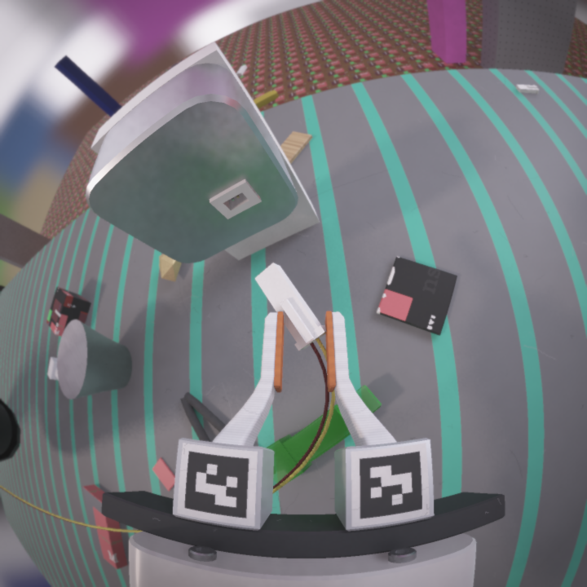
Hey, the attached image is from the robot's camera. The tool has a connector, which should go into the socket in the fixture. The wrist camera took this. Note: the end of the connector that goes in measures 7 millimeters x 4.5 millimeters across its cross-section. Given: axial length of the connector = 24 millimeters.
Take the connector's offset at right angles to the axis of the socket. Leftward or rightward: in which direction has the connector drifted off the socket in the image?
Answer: Rightward
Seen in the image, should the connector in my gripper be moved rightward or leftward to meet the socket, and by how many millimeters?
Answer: Leftward, 4.1 mm
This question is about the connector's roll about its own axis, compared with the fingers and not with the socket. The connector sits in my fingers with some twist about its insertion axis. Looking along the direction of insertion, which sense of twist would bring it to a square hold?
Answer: Clockwise
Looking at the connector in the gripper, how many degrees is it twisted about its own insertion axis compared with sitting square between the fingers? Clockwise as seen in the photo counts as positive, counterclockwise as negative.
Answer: -22°
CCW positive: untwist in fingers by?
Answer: -22°
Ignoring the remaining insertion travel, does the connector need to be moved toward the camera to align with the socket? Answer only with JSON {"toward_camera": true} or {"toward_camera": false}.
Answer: {"toward_camera": true}
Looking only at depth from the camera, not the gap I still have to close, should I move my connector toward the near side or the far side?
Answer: Toward the near side.
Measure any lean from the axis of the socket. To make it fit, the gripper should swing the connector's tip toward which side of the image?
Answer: Right
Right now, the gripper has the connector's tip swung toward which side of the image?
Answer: Left
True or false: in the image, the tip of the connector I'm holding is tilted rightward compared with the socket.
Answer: False
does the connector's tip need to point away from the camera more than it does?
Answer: yes
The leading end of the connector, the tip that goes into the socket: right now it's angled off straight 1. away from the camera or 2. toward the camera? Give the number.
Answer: 2
